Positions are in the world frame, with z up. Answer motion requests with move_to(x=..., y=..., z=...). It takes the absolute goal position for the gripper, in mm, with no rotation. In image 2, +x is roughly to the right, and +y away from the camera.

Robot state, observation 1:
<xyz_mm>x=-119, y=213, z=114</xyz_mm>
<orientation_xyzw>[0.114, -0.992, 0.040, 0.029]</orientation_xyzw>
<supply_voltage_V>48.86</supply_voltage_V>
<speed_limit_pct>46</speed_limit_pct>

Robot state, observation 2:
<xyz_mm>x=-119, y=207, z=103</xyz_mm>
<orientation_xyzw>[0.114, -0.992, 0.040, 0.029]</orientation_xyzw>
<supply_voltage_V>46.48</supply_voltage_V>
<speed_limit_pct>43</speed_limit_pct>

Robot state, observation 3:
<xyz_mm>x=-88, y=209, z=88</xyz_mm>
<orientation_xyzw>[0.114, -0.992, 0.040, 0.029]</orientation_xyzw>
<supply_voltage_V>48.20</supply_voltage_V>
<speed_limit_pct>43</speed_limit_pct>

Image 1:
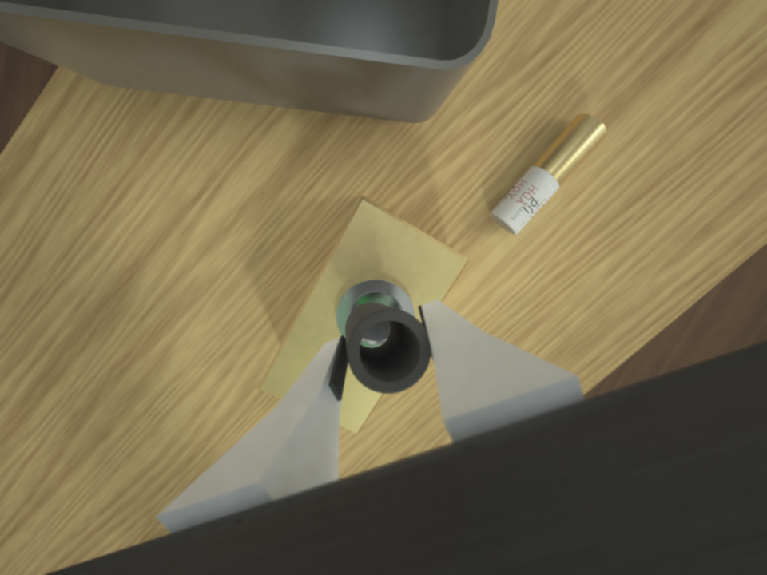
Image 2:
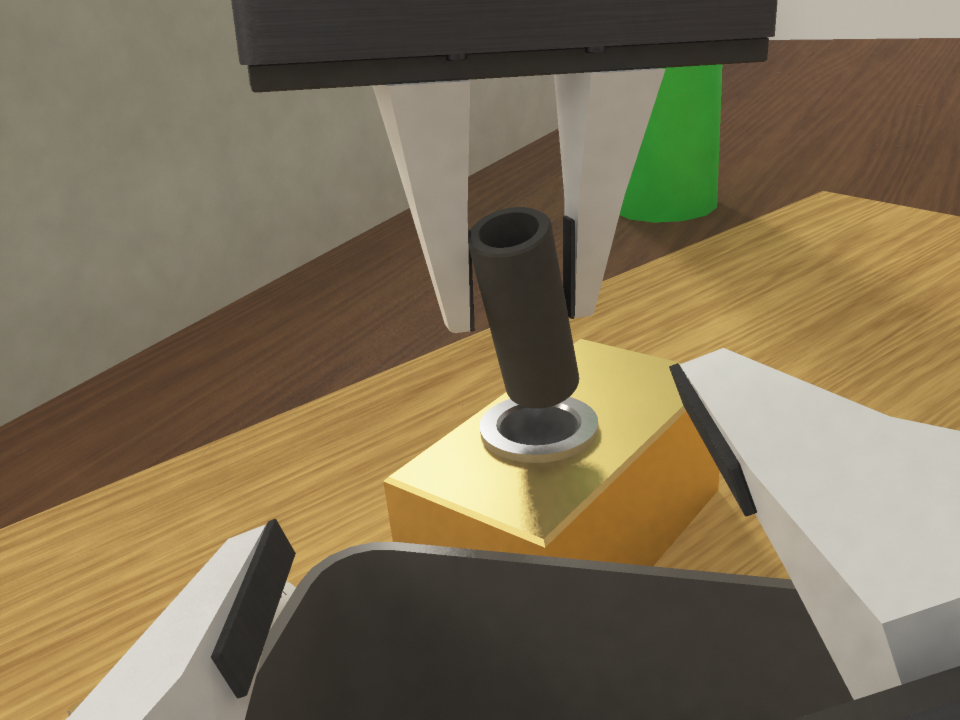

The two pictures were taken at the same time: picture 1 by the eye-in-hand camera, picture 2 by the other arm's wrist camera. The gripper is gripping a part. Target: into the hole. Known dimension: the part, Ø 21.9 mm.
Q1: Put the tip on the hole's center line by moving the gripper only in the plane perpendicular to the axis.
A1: move_to(x=-90, y=210, z=88)

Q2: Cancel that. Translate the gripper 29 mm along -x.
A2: move_to(x=-117, y=209, z=88)
